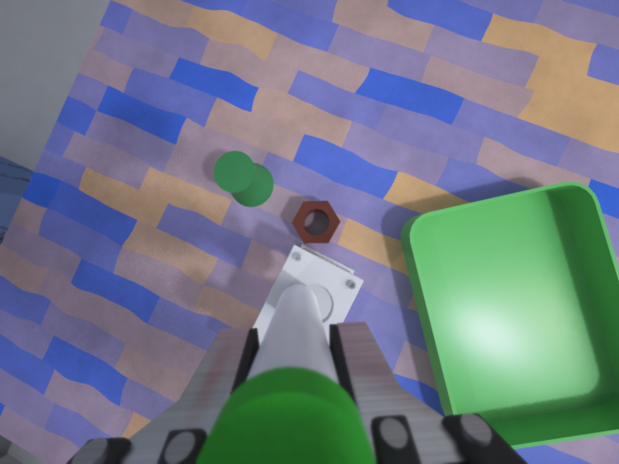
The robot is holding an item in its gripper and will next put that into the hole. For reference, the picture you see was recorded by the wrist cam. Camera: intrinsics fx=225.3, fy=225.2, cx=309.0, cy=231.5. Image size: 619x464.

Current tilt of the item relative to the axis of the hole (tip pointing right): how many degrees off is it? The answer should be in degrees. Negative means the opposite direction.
-5.9

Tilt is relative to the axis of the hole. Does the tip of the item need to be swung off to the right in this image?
Yes.

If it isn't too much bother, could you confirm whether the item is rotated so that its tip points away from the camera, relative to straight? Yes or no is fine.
Yes

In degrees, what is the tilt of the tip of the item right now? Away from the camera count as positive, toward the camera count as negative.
+2.6°
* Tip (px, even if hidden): [298, 303]
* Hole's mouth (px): [312, 304]
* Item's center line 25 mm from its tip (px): [297, 316]
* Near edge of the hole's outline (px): [318, 286]
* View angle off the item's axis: 14.5°
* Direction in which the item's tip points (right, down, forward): [-0.03, 0.05, 1.00]
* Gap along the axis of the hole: 0.3 cm
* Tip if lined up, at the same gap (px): [312, 305]
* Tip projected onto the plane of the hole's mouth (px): [298, 301]
